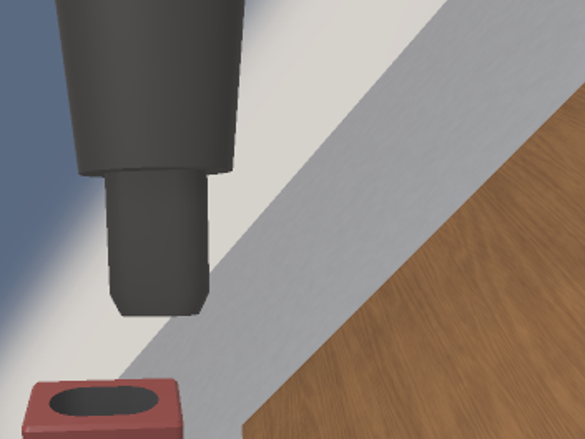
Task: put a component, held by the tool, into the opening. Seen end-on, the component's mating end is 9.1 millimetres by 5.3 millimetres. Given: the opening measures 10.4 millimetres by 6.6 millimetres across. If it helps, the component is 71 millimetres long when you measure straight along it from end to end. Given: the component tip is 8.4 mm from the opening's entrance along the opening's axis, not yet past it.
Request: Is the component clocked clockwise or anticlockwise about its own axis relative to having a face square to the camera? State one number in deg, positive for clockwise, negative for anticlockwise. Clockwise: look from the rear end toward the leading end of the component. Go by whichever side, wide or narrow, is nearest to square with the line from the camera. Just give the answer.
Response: 7
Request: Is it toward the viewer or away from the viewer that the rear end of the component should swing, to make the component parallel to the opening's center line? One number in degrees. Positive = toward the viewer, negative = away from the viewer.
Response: 14
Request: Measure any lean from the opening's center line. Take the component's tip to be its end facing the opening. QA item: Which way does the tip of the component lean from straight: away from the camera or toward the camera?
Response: The tip leans 14° toward the camera.
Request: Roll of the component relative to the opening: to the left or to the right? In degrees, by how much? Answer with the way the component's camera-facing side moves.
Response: Left, 9 deg
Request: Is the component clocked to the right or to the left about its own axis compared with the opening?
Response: Left
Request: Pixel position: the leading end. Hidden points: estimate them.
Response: (160, 314)
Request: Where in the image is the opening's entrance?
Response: (104, 400)
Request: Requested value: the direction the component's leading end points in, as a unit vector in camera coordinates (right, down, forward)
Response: [0.02, 0.98, 0.20]
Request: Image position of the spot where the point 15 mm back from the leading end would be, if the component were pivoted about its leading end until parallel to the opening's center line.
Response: (156, 143)
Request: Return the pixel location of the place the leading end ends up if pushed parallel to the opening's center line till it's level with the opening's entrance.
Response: (161, 397)
